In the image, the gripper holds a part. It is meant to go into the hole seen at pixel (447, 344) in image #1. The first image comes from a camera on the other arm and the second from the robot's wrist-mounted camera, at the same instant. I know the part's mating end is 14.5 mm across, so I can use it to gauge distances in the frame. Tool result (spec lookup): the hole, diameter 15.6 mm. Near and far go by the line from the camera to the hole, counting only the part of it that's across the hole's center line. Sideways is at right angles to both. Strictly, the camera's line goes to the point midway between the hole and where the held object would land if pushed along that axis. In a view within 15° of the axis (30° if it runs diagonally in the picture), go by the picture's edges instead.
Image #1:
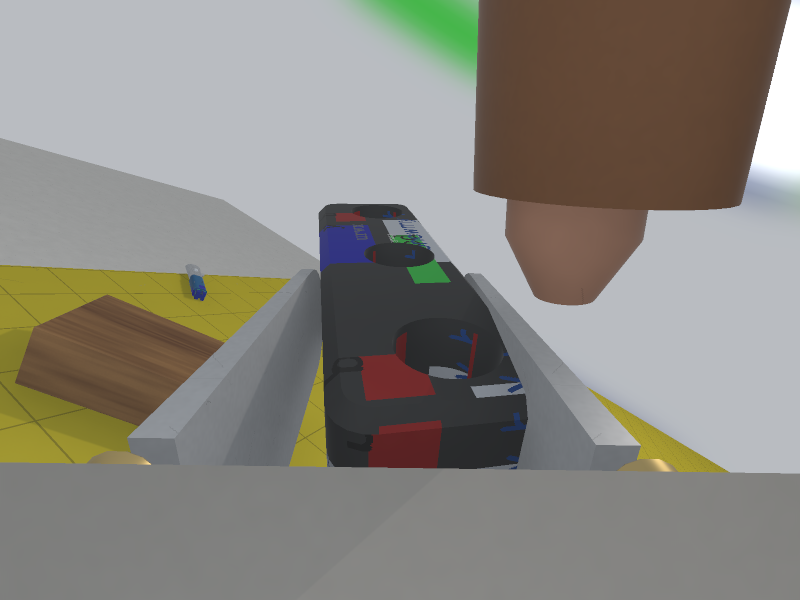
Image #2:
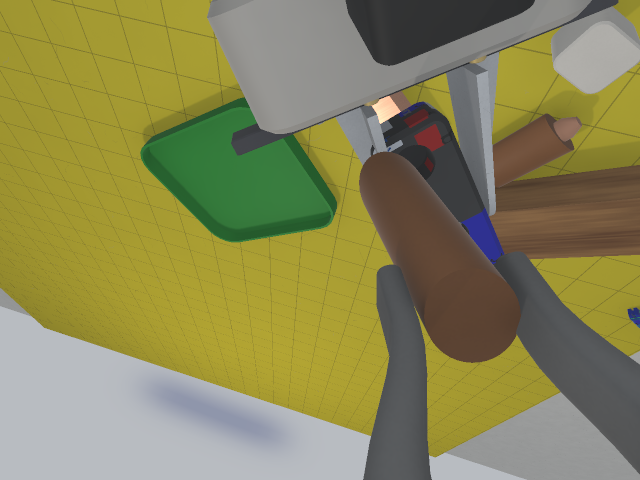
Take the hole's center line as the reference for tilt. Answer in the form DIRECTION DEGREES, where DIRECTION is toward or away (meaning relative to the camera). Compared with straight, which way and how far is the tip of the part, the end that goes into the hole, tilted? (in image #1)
toward 5
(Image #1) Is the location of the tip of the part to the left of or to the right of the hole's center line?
Right
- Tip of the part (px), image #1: [563, 295]
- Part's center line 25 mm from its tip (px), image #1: [589, 57]
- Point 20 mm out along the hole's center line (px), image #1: [463, 202]
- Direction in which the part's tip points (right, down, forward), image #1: [0.03, 0.94, 0.34]
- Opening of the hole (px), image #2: [414, 165]
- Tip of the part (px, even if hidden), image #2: [383, 177]
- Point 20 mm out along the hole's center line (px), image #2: [429, 187]
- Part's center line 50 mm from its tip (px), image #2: [442, 271]
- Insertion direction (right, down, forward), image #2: [-0.05, -0.52, 0.85]
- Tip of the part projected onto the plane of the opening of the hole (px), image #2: [378, 166]
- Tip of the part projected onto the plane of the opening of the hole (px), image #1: [545, 366]
